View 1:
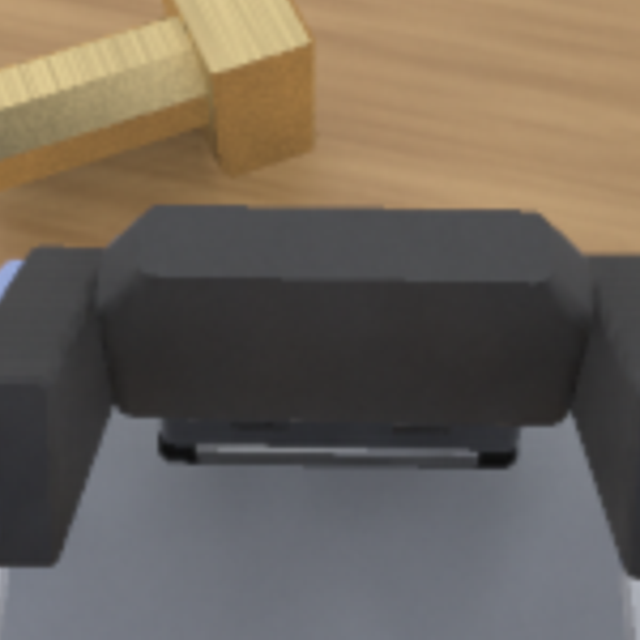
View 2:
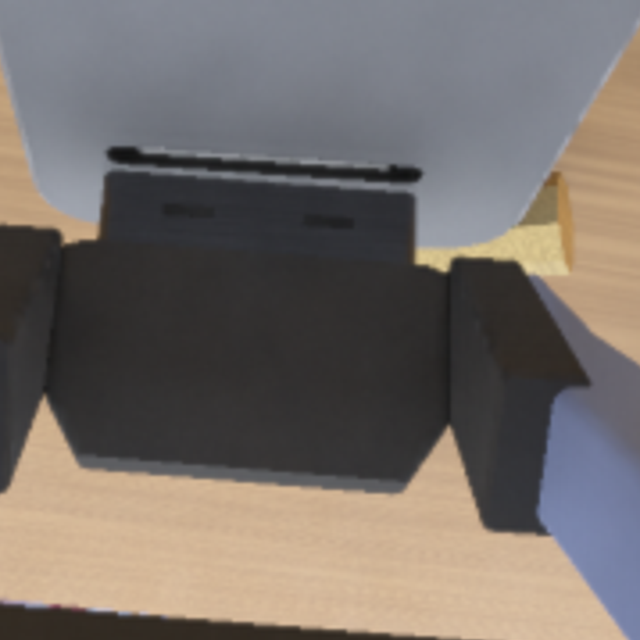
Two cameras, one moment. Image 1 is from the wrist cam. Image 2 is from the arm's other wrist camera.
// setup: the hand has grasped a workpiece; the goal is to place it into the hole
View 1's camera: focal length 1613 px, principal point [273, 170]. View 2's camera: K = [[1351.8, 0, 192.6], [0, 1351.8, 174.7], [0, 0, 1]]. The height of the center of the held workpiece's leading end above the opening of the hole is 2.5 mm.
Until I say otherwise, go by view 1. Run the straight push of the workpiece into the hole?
Yes. It's lined up and straight, so slide it straight in.
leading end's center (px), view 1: [339, 429]
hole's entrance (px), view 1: [337, 443]
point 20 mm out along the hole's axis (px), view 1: [337, 331]
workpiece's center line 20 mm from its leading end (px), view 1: [342, 314]
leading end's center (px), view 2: [259, 187]
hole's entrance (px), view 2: [263, 165]
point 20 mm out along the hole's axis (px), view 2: [253, 347]
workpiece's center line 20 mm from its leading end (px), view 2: [247, 371]
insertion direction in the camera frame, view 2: [0.07, -0.92, 0.40]
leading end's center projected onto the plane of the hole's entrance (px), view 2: [261, 165]
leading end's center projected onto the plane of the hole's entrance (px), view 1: [339, 442]
